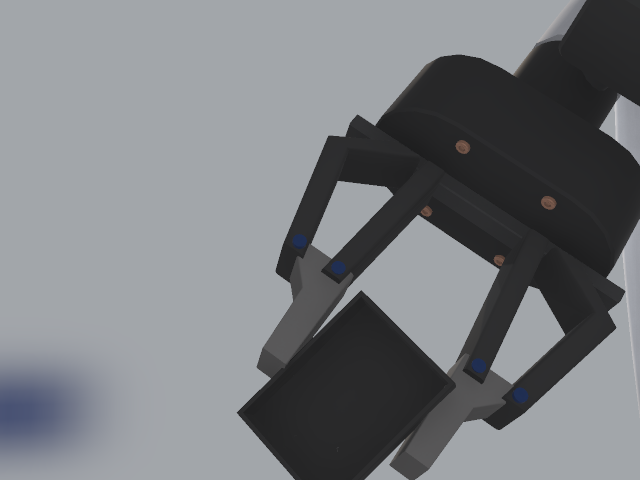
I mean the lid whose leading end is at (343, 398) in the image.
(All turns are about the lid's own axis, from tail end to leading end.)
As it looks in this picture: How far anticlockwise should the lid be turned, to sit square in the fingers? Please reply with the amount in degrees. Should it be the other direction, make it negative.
+11
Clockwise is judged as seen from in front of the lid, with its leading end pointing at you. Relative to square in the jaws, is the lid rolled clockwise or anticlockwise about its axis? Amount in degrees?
Clockwise, 11 degrees
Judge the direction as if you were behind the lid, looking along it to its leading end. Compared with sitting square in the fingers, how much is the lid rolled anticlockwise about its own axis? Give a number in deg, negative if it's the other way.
+11
